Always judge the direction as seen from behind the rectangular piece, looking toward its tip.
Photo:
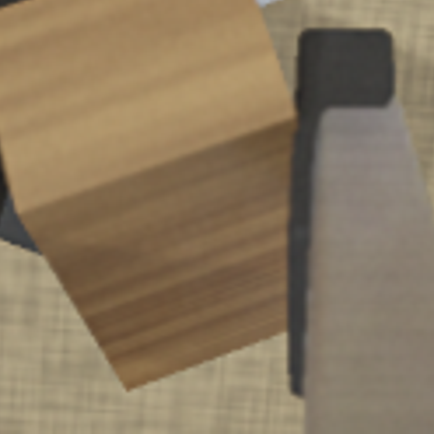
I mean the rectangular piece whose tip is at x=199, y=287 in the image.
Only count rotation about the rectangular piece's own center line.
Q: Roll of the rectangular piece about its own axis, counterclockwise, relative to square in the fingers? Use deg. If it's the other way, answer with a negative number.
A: +20
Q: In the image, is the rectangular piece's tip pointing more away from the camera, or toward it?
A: away
